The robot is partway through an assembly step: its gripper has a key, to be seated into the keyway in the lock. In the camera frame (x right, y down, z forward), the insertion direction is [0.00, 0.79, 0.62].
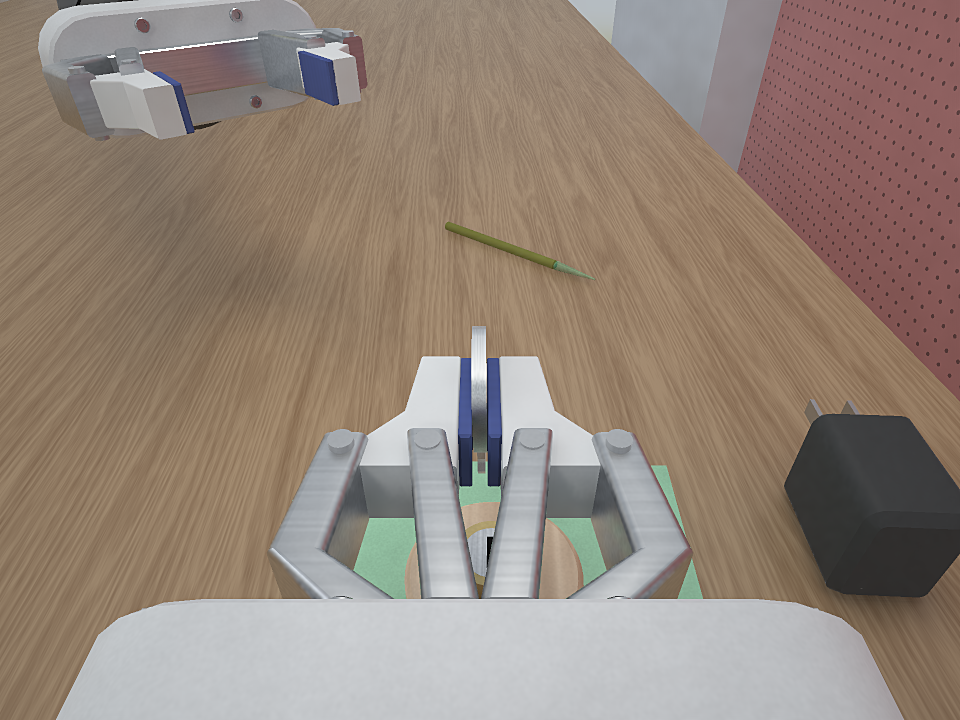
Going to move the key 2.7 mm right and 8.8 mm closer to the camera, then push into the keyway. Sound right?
No. Swing the key's top 10° farther from the camera, pivoting on its tip. Then make that move, and push it straight in.
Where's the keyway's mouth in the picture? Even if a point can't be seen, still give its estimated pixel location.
(491, 552)
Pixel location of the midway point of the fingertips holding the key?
(480, 382)
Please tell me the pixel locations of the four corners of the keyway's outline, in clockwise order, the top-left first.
(487, 536), (496, 536), (496, 568), (486, 568)
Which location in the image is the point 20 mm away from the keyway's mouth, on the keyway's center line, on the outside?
(492, 501)
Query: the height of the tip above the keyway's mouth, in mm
21.3
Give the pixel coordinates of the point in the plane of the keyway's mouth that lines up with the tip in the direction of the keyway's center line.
(481, 523)
